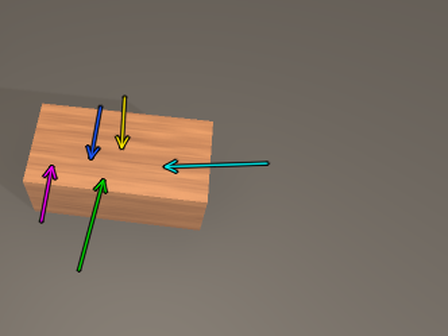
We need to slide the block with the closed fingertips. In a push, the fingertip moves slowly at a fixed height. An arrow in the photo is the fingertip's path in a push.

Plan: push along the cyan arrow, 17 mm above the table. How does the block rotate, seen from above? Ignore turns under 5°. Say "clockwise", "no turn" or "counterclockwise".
no turn
